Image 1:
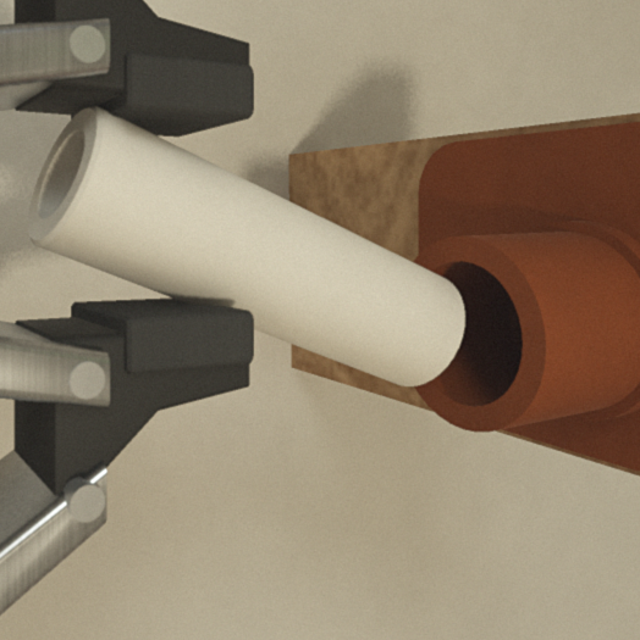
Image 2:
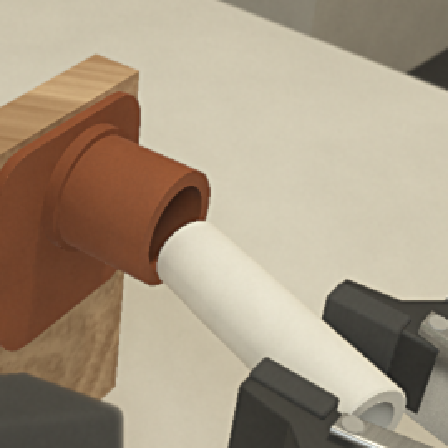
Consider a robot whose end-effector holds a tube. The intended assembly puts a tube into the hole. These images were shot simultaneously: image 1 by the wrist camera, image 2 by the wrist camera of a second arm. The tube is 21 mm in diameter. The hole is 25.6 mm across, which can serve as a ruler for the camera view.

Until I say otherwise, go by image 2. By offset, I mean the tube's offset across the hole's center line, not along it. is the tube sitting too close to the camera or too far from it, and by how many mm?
too far from the camera, 3.6 mm
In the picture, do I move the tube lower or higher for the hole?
Move it higher in the picture.
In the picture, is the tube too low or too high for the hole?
It's too low in the picture.
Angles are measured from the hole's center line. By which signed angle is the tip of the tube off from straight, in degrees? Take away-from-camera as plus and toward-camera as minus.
+19°
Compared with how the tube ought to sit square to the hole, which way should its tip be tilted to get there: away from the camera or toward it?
Toward it
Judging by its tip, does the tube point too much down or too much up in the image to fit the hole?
up
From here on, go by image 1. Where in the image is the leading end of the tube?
(416, 329)
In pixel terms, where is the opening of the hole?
(462, 333)
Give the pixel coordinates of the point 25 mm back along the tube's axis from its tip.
(313, 284)
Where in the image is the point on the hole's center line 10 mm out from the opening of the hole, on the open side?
(419, 338)
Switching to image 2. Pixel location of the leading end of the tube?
(189, 254)
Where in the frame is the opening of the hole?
(175, 229)
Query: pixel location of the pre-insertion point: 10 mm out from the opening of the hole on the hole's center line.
(206, 243)
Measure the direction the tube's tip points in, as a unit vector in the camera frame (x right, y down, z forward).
[-0.46, -0.49, 0.74]
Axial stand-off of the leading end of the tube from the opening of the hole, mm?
5.2 mm
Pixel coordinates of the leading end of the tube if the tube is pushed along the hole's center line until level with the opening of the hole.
(173, 246)
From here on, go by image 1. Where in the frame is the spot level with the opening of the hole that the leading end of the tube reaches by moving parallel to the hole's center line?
(438, 326)
